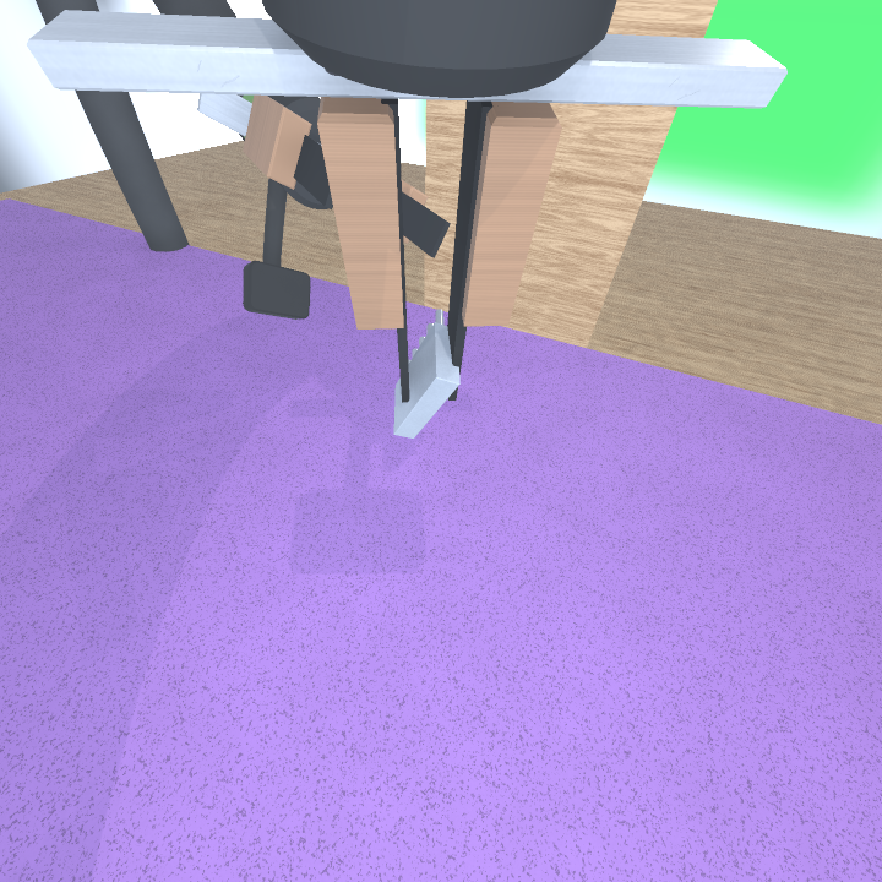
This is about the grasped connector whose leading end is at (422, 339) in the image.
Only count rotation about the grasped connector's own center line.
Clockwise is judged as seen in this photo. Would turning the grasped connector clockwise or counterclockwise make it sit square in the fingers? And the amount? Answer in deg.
counterclockwise, 23°

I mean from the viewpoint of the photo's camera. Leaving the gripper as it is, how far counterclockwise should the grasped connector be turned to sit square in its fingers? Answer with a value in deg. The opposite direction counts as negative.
23

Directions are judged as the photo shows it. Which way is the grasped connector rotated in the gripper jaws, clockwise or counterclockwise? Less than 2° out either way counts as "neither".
clockwise
